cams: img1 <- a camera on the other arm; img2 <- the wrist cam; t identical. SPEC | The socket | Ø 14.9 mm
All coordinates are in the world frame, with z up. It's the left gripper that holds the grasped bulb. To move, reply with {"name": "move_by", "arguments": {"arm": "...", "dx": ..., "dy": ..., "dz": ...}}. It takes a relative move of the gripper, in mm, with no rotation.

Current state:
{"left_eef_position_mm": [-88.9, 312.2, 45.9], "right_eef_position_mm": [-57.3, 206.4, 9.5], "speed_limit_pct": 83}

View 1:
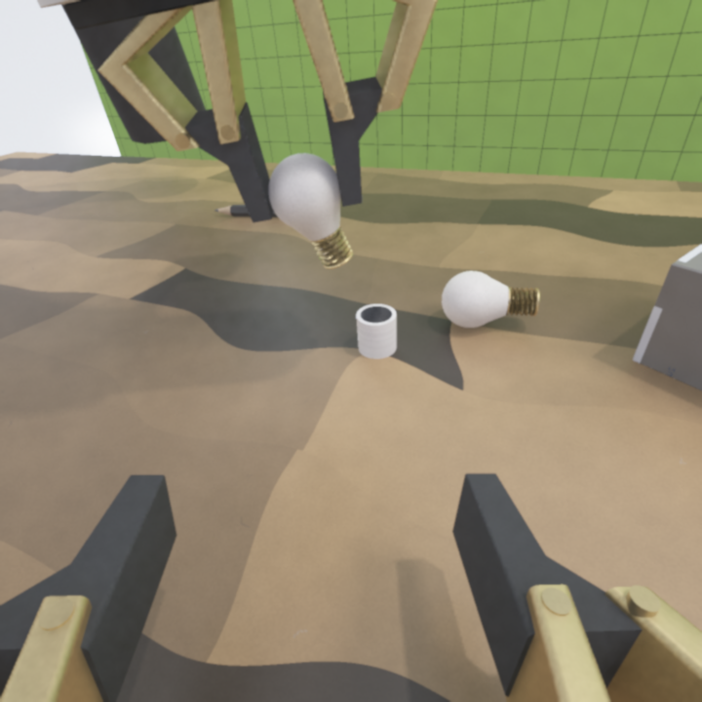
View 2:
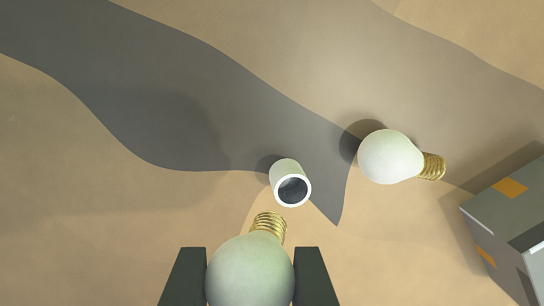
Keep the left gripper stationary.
{"name": "move_by", "arguments": {"arm": "left", "dx": 0.0, "dy": 0.0, "dz": 0.0}}

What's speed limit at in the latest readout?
83%
